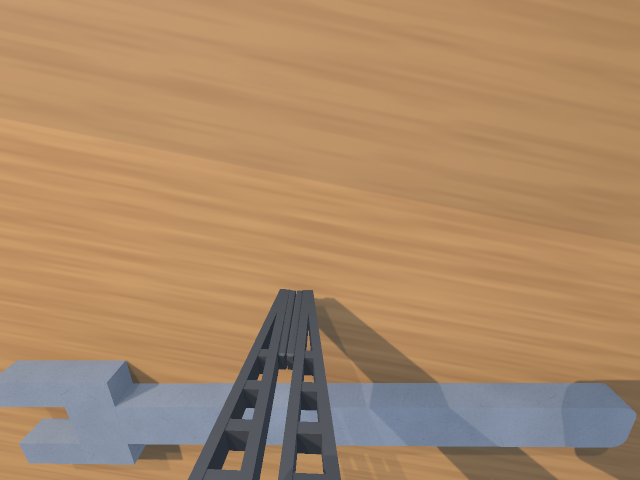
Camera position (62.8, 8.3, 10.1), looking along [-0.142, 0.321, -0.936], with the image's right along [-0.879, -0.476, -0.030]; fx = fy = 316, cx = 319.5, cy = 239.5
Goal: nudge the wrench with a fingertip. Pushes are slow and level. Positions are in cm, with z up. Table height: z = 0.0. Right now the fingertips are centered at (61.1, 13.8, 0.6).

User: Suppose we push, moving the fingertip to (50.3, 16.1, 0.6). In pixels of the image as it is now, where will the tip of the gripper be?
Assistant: (502, 449)

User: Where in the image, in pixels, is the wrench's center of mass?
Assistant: (281, 413)

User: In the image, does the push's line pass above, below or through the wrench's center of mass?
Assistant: Above it

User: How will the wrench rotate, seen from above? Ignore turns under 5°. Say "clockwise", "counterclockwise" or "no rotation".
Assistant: clockwise
